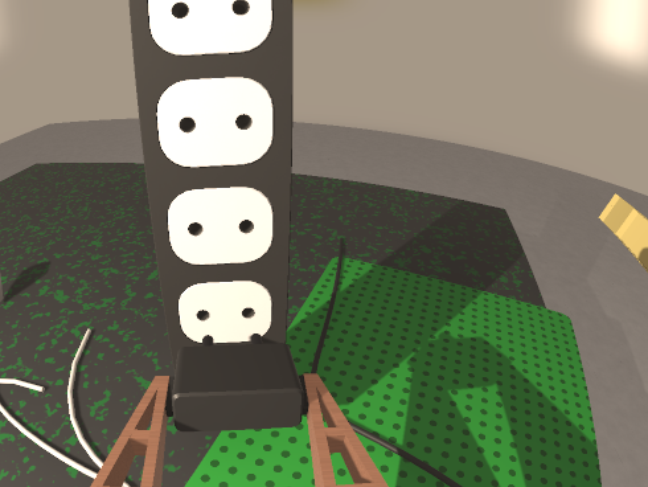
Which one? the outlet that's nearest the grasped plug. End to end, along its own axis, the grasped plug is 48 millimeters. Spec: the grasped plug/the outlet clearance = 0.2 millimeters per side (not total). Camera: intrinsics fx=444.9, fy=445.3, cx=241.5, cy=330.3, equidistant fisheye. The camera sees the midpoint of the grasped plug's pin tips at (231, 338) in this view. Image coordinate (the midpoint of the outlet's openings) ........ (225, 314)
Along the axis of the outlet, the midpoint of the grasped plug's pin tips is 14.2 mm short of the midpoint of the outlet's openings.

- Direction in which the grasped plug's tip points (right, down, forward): [-0.06, -0.45, 0.89]
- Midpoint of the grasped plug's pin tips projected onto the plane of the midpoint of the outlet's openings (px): (230, 317)
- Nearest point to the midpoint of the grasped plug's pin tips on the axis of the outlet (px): (226, 335)

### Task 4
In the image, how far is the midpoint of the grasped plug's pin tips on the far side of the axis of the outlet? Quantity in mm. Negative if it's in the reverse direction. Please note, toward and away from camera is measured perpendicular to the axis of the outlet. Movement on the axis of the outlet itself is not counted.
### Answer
2

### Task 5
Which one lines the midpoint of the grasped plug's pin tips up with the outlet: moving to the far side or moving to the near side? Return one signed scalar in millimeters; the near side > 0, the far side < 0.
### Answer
2

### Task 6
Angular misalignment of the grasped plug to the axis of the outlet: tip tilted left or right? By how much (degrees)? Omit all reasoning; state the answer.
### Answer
Left, 1°

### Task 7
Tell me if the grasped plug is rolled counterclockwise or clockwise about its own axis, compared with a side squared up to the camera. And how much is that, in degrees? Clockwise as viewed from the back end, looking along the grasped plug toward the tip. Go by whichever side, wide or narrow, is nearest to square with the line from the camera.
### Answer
Clockwise, 3°

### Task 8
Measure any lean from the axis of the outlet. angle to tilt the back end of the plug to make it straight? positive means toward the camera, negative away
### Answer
-11°

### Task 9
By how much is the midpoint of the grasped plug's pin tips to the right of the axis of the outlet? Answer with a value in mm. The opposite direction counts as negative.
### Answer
2

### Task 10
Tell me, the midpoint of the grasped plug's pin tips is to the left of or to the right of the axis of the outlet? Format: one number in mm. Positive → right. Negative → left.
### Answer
2
